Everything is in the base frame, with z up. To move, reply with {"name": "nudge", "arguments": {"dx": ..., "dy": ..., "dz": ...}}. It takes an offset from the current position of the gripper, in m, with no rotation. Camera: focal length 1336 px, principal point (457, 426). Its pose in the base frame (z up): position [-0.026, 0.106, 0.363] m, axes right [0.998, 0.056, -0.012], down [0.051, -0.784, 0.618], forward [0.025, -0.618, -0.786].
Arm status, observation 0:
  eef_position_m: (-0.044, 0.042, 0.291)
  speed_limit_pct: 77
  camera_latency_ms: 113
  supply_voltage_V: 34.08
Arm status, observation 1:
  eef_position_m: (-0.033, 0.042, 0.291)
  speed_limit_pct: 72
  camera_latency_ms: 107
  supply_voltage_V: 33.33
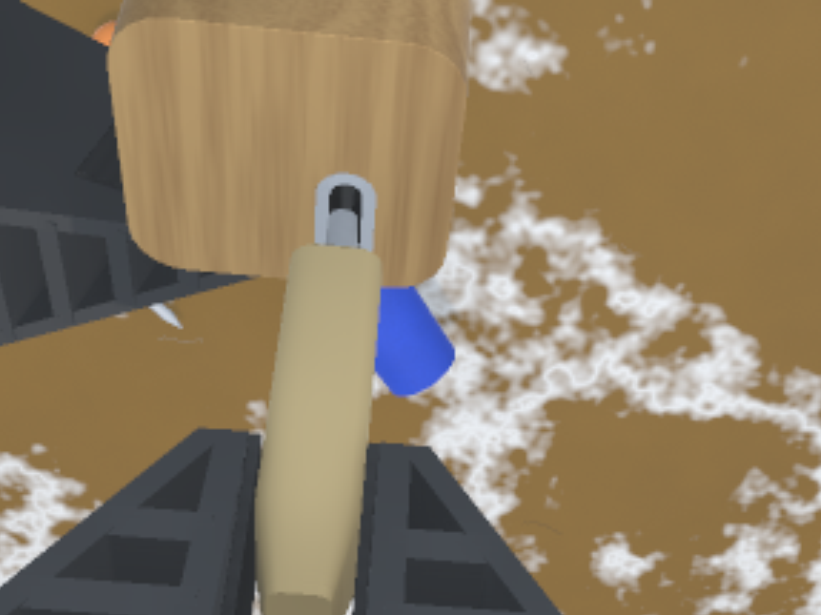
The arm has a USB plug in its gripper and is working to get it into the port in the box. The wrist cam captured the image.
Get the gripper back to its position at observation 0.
{"name": "nudge", "arguments": {"dx": -0.011, "dy": 0.000, "dz": 0.000}}
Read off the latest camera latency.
107 ms
